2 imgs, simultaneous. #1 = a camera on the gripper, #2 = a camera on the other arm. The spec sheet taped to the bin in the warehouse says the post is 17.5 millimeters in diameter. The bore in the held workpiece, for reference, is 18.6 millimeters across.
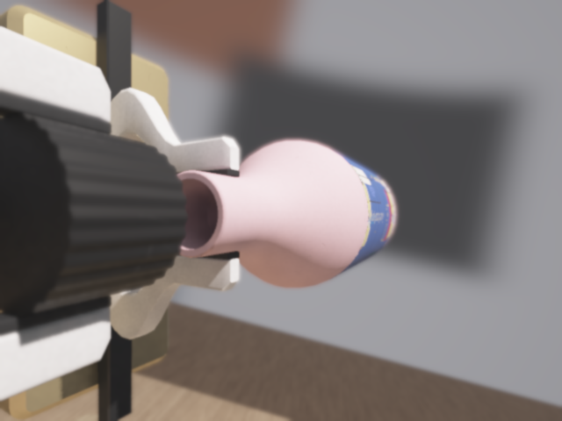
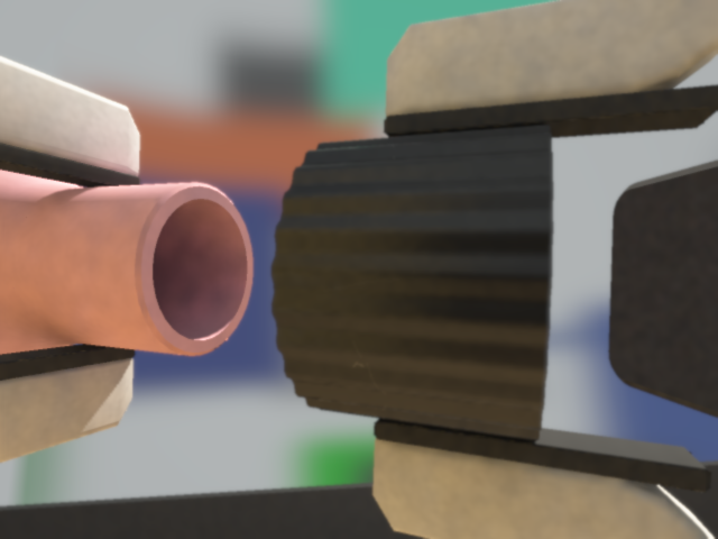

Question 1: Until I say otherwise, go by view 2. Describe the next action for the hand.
It's lined up and straight, so push it straight on.
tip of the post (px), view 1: [188, 214]
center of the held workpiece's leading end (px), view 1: [130, 215]
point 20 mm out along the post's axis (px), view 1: [97, 213]
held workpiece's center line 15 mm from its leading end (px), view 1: [28, 214]
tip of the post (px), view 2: [206, 269]
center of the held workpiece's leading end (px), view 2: [338, 276]
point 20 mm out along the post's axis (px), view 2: [396, 276]
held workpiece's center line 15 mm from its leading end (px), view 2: [510, 282]
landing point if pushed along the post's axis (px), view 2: [209, 271]
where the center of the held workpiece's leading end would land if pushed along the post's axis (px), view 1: [190, 215]
